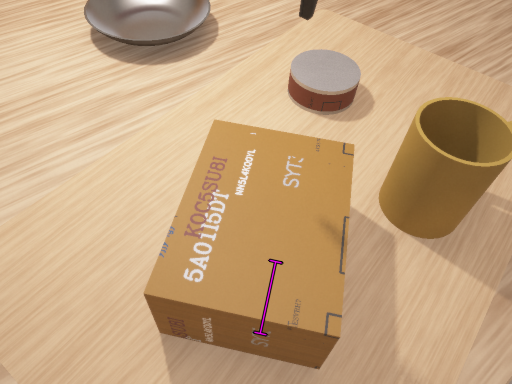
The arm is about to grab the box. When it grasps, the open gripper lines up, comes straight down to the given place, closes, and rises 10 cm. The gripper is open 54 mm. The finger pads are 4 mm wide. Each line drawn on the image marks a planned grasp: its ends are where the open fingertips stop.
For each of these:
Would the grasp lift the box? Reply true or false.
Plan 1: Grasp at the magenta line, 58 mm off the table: false
